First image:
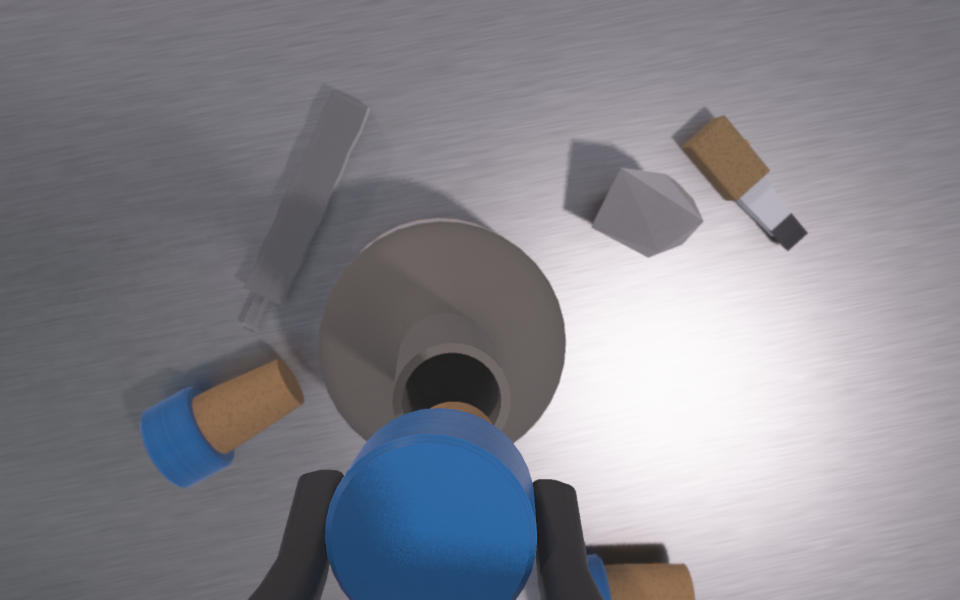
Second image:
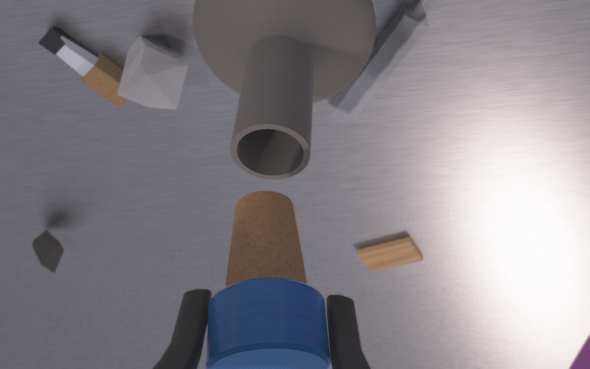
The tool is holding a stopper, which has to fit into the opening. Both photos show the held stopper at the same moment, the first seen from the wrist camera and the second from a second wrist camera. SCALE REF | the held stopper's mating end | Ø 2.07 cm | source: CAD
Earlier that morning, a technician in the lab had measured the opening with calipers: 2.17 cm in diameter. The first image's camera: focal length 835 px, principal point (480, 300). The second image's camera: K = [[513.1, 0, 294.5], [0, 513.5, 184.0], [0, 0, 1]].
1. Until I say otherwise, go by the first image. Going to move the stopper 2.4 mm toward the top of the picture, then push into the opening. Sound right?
No. Swing the stopper's rear end 6 deg right, pivoting on its tip. Then make that move, and slide it straight in.
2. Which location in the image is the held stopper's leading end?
(454, 445)
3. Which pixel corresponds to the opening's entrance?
(451, 401)
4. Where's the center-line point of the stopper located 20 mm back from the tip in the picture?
(445, 478)
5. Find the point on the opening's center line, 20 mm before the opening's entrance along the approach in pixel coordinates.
(455, 426)
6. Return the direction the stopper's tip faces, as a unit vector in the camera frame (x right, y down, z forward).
[0.04, -0.11, 0.99]
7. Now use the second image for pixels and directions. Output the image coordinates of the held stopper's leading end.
(264, 208)
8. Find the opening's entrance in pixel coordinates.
(270, 153)
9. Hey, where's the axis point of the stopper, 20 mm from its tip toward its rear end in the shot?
(266, 270)
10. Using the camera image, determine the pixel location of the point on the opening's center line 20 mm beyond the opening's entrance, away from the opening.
(264, 202)
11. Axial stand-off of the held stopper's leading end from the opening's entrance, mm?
24.2 mm
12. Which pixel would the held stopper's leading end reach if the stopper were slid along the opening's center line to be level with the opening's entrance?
(271, 148)
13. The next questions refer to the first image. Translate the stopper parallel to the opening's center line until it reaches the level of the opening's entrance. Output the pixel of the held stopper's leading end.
(449, 412)
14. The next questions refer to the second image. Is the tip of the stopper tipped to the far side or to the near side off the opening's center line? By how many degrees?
0 deg
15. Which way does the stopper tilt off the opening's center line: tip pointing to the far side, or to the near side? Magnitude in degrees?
0 deg
